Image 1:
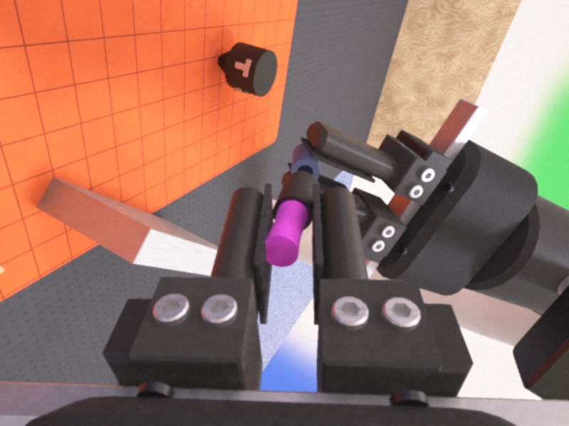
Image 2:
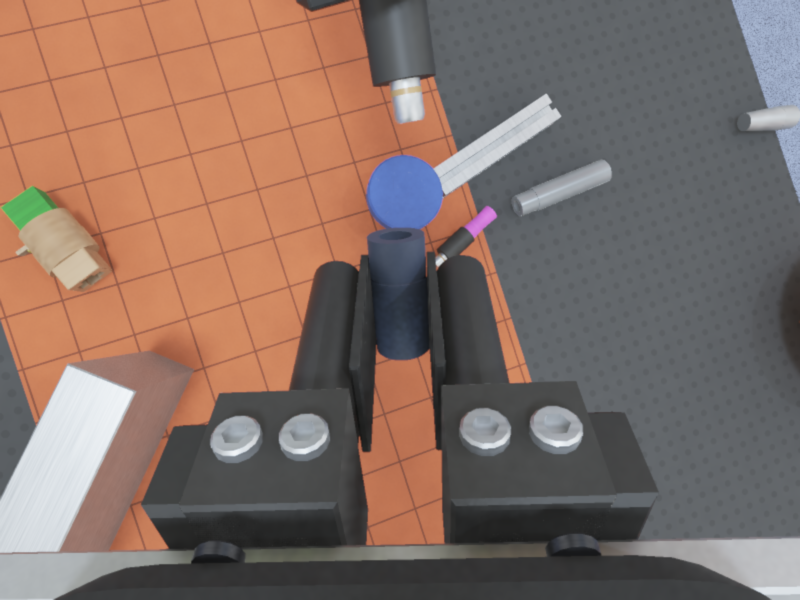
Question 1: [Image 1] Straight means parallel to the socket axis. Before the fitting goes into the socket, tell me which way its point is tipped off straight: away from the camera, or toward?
Toward
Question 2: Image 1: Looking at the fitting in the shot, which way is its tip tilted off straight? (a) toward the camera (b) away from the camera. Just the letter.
a
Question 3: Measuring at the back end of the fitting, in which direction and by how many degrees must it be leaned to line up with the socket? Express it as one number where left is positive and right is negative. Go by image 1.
-7°
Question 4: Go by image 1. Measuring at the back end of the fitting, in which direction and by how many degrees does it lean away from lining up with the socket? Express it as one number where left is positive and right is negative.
+7°
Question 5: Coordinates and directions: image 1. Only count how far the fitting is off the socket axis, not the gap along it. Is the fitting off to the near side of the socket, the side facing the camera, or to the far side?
near
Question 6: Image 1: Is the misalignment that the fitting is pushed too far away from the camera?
No
